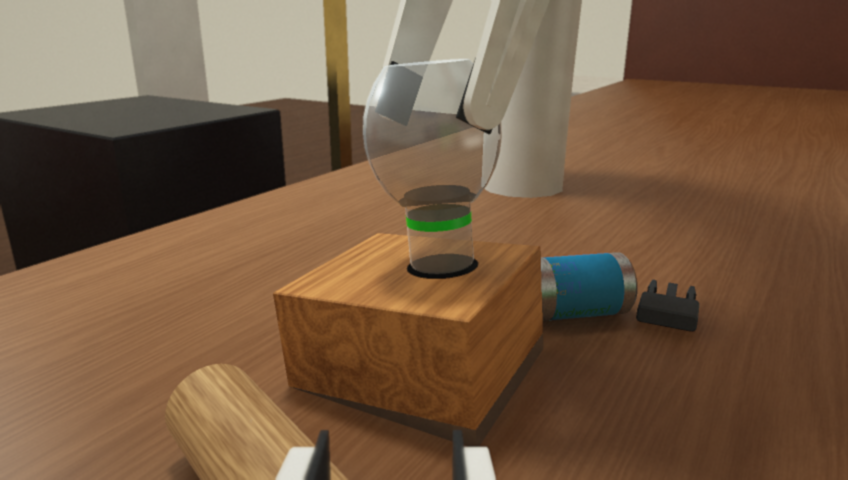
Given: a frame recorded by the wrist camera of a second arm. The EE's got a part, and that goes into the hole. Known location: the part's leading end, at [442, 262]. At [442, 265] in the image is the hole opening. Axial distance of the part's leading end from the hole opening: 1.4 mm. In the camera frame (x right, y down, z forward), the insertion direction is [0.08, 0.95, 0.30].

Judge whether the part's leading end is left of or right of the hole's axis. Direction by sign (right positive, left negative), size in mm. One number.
0

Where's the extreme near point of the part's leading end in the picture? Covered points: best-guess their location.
[443, 273]

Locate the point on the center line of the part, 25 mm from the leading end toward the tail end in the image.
[438, 207]

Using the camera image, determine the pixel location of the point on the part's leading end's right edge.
[472, 260]

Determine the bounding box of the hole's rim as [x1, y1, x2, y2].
[406, 253, 478, 279]

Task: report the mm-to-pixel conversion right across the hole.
2.3

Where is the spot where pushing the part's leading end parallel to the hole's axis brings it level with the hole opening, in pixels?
[442, 265]

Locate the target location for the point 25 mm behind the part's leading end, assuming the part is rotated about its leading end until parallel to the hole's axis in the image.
[438, 207]

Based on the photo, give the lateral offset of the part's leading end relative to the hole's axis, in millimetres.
0
